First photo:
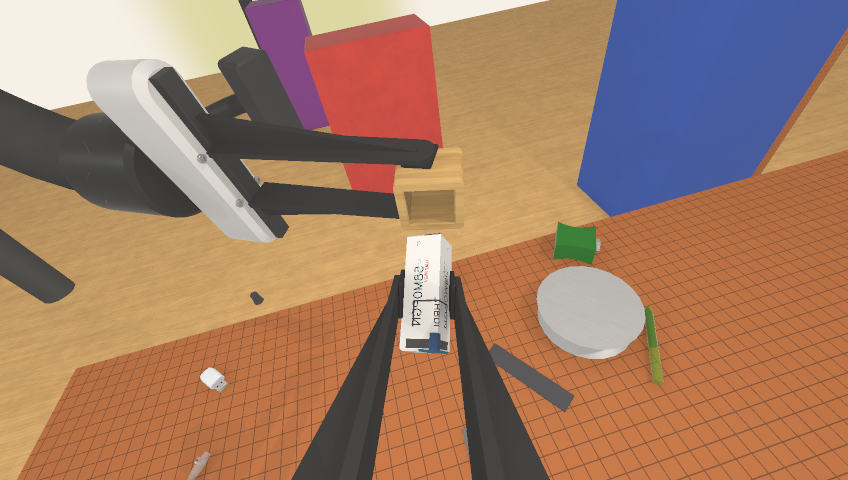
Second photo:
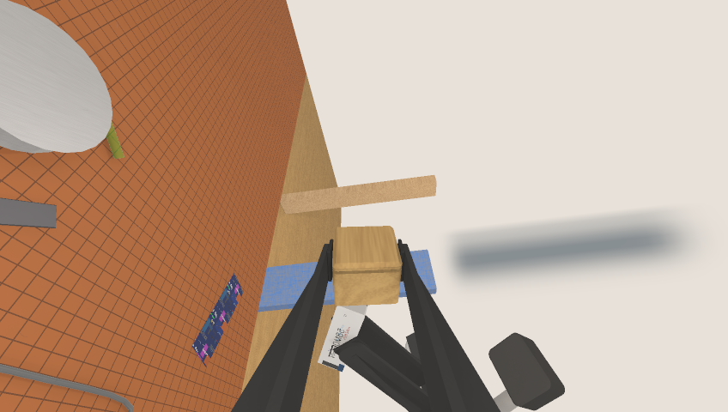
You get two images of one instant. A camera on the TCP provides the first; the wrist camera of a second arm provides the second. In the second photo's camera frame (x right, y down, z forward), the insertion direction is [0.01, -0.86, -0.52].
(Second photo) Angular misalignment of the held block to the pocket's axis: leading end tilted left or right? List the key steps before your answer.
Leading end at (354, 301)
30 mm back along its center line: (340, 337)
If it were straight, that would be at (354, 336)
The difference has a component of 13.8 px left
At about 1.69 px/mm, that's 13.8 / 1.69 = 8.2 mm
Its tail end leans asin(8.2 / 30) = 16° that way, so its leading end points right
Final answer: right

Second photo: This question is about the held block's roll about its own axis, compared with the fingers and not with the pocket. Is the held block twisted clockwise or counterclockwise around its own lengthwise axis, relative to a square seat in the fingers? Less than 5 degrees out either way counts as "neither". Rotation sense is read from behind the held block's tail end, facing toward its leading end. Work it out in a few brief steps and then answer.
Across its leading end, its midline runs from (342, 296) to (366, 305)
Square in the fingers, that would run from (341, 299) to (366, 302)
So it's rolled about 21° counterclockwise
Final answer: counterclockwise

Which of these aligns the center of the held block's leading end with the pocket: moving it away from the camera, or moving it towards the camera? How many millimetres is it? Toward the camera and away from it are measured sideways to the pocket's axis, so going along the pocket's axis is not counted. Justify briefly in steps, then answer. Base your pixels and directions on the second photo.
The second photo: leading end at (354, 301), pocket at (364, 281)
The first photo: leading end at (430, 240), pocket at (430, 208)
Let g be the gap along the axis, d the offset away from the second photo's camera, and s the offset to the right in the second photo
s ≈ -5.6 mm
In the second photo it looks 10.4 mm out along the axis: 0.71 g - 0.71 d - 0.02 s = 10.4
In the first photo it looks 0.2 mm across the axis (right is positive): 0.99 d - 0.14 s = 0.2
Solving: g = 13.9 mm, d = -0.6 mm
Final answer: away, 0.6 mm

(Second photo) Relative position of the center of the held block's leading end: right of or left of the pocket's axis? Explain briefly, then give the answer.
Leading end at (354, 301), pocket at (364, 281)
Gap along the axis ≈ 14.0 mm
Pushed straight in, it lands at (354, 282)
Its miss has a component of 10.8 px left
Scale that way ≈ 1.93 px/mm
Offset = 10.8 / 1.93 = 5.6 mm
Final answer: left

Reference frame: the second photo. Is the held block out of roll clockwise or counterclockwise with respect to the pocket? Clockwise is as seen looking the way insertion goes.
counterclockwise

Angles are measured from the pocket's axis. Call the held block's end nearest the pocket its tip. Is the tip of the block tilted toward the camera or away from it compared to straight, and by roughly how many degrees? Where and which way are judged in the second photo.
Away from the camera, 3°
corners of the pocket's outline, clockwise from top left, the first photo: (403, 192), (454, 190), (454, 223), (409, 224)
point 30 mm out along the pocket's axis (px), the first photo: (429, 263)
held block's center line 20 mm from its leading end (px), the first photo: (428, 283)
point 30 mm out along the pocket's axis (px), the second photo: (364, 319)
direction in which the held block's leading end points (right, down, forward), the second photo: [0.28, -0.85, -0.44]
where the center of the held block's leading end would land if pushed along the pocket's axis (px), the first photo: (430, 216)
